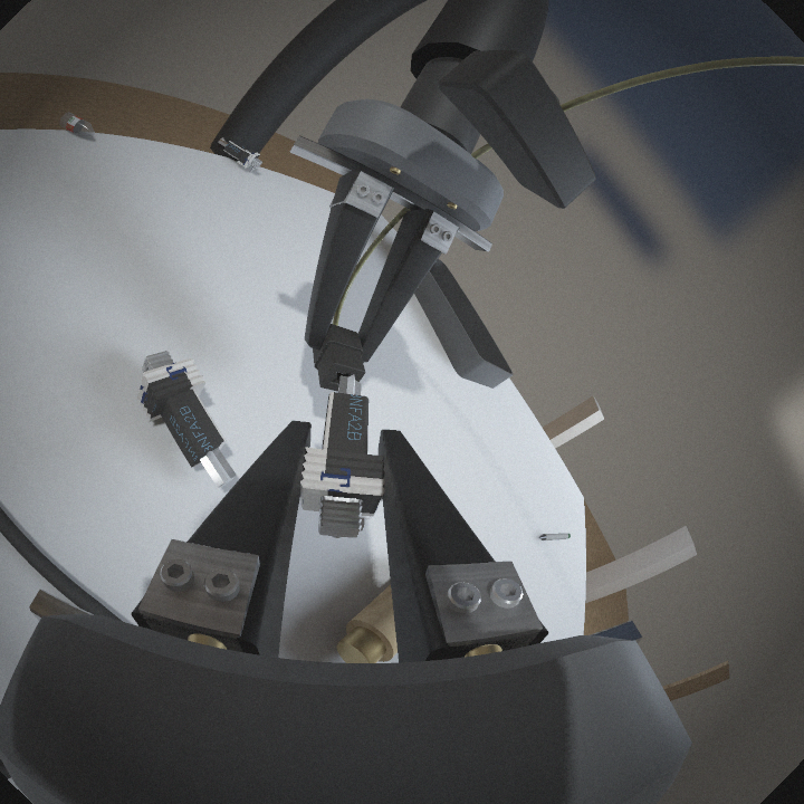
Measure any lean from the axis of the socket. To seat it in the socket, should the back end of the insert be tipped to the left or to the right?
right
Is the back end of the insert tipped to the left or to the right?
left
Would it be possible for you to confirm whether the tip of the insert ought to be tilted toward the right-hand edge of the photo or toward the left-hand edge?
It ought to be tilted toward the left-hand edge.
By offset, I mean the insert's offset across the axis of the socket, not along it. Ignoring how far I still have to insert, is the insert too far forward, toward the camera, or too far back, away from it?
It's too far forward.
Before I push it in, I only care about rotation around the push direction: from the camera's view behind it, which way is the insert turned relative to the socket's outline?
Counterclockwise
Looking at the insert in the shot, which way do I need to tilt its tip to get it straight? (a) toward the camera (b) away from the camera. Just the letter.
a
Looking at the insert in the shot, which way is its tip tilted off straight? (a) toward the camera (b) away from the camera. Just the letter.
b
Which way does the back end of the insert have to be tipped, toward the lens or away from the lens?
Away from the lens
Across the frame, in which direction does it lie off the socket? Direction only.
right
